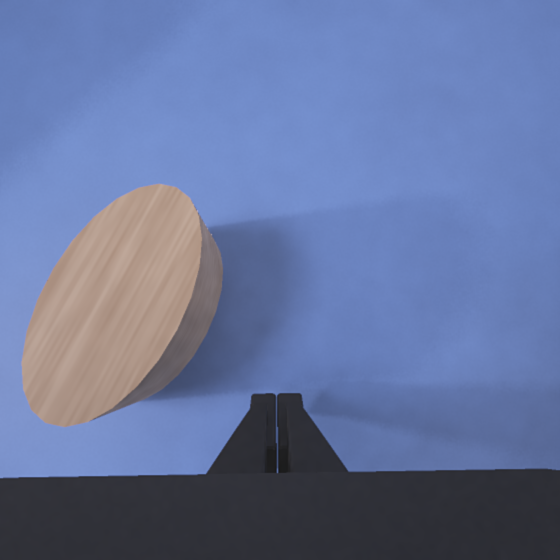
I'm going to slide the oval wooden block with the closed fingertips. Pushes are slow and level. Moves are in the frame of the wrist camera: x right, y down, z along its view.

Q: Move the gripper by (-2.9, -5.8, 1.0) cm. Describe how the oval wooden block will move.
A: It slides, and turns counterclockwise by about 40° (seen from above).

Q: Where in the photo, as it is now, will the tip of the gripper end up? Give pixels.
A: (192, 230)

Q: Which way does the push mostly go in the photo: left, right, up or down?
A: up

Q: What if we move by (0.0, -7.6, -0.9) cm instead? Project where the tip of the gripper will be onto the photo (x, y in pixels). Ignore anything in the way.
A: (276, 159)

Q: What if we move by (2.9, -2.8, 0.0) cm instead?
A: (367, 319)
